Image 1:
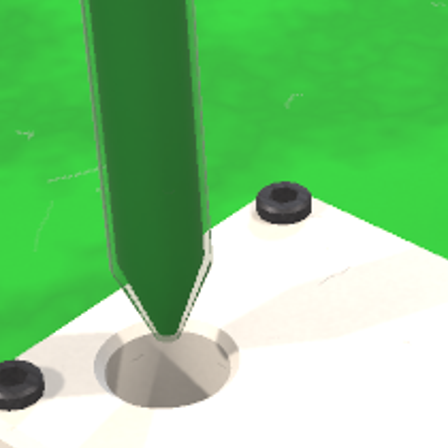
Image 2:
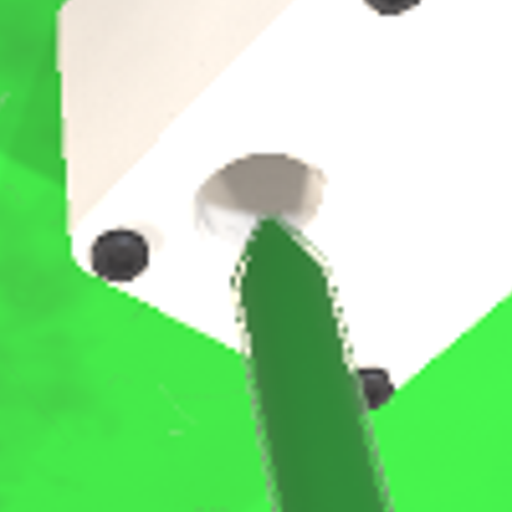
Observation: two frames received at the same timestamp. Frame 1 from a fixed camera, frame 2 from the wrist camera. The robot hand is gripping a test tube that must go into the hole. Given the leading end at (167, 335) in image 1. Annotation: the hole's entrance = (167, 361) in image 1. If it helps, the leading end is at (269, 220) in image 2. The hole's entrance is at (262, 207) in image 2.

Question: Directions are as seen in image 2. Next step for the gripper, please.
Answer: It's lined up and straight, so push it straight in.
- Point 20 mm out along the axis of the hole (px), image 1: (153, 214)
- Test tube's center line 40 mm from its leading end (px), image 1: (139, 17)
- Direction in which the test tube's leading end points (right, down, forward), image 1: [0.02, 0.77, 0.63]
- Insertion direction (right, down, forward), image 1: [0.02, 0.77, 0.63]
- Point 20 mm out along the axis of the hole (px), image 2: (288, 328)
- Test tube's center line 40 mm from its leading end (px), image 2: (328, 491)
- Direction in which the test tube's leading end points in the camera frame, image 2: [-0.22, -0.73, 0.65]
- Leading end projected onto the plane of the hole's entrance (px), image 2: (265, 202)
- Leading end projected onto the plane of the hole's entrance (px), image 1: (169, 357)
